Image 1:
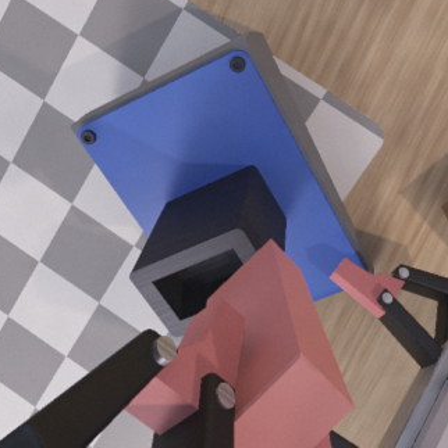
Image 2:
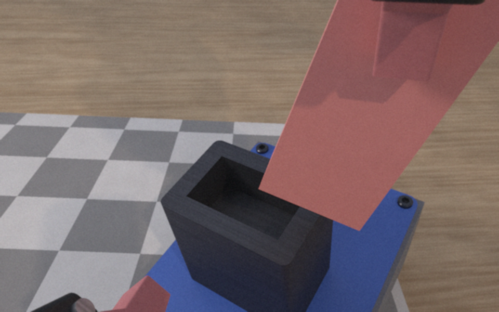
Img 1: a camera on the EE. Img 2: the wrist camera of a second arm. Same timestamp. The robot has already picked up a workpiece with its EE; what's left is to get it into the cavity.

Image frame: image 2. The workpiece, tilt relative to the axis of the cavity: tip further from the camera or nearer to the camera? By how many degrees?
3 degrees nearer

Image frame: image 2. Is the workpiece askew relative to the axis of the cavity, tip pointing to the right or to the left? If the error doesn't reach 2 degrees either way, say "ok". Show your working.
Tip at (312, 193)
30 mm back along its center line: (356, 112)
If it were straight, that would be at (313, 114)
The difference has a component of 45.0 px to the right
At about 4.16 px/mm, that's 45.0 / 4.16 = 10.8 mm
Its back end leans asin(10.8 / 30) = 21° that way, so its tip points to the left
Answer: left

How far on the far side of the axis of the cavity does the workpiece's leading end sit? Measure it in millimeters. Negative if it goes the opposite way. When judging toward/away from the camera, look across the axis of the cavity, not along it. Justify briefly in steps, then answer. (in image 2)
Image 2: tip at (312, 193), cavity at (247, 193)
Image 1: tip at (254, 283), cavity at (205, 285)
Let g be the gap along the axis, d the offset away from image 2's camera, and s the offset to the right in image 2
s ≈ 20.3 mm
In image 2 it looks -2.9 mm out along the axis: 0.64 g + 0.77 d - 0.09 s = -2.9
In image 1 it looks -4.5 mm out along the axis: 0.66 g - 0.18 d - 0.73 s = -4.5
Solving: g = 12.4 mm, d = -11.7 mm
Answer: -11.7

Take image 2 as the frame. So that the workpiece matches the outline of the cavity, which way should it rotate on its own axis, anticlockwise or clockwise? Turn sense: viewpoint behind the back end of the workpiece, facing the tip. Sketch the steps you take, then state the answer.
Across its tip, its midline runs from (266, 174) to (358, 212)
Matched to the cavity, that would run from (271, 166) to (355, 220)
So it's rolled about 16° anticlockwise
Answer: clockwise

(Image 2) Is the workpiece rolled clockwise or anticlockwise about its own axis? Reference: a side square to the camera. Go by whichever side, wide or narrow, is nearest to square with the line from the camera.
anticlockwise
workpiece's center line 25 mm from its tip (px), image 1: (257, 313)
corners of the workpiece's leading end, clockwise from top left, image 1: (209, 298), (270, 240), (298, 268), (238, 327)
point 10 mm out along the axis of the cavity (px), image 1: (200, 304)
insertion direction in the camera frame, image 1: [0.03, -0.36, 0.93]
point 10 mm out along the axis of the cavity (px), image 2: (243, 174)
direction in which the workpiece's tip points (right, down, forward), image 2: [-0.27, 0.71, 0.65]
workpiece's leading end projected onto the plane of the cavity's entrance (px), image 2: (312, 217)
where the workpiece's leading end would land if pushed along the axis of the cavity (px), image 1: (257, 261)

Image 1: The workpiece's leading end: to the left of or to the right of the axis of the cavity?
right

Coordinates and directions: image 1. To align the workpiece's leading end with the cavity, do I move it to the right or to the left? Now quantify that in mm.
17.2 mm left
